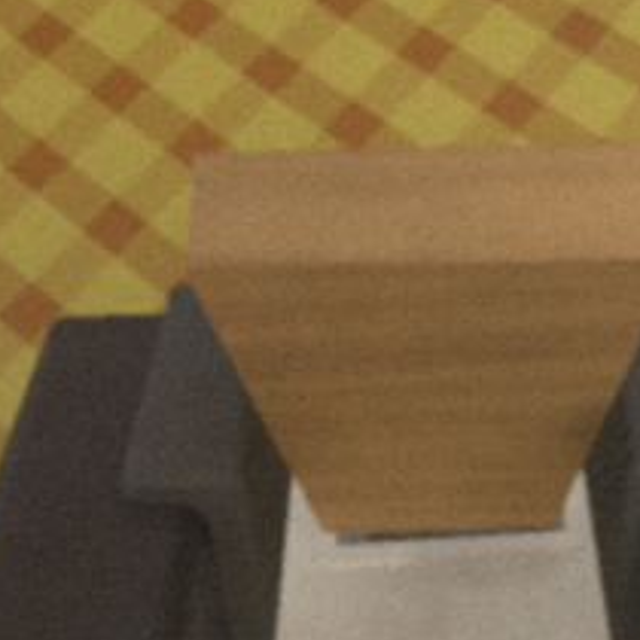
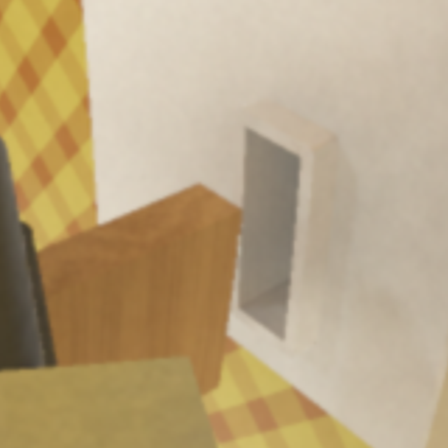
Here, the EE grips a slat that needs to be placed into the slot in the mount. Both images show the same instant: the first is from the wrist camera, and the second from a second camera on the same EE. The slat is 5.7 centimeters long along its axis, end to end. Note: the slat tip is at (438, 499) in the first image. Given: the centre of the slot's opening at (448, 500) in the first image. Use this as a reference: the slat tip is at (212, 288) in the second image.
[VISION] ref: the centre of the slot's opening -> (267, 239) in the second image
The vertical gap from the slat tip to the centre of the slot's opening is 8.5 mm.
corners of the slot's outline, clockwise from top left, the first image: (334, 470), (559, 455), (566, 531), (335, 546)
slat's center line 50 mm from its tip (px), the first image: (432, 271)
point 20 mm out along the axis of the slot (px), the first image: (431, 440)
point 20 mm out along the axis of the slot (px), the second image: (94, 330)
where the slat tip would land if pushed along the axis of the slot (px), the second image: (280, 251)
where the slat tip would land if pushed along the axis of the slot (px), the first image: (445, 520)
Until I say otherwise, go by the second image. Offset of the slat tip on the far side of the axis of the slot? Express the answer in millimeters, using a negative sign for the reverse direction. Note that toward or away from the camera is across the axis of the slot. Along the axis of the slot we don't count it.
-1
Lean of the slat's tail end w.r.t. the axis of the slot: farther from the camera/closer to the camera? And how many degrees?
closer, 4°
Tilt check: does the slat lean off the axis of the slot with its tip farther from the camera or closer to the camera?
farther
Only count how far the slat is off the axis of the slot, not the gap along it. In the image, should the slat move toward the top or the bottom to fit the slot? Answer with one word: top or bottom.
top
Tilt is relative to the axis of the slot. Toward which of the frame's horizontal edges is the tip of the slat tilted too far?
Toward the bottom edge
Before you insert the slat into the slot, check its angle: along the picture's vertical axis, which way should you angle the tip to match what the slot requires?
Up
